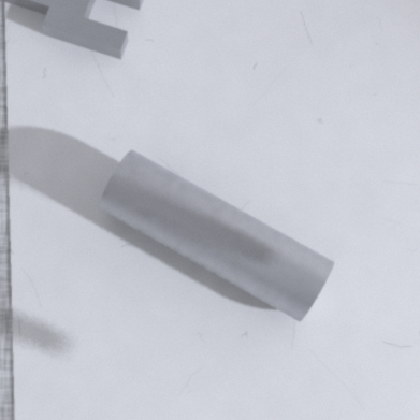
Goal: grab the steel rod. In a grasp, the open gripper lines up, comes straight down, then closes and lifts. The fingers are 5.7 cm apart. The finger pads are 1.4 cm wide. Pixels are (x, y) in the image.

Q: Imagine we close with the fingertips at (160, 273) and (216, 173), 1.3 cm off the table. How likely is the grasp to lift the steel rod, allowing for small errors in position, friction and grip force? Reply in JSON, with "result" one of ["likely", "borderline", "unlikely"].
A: {"result": "borderline"}
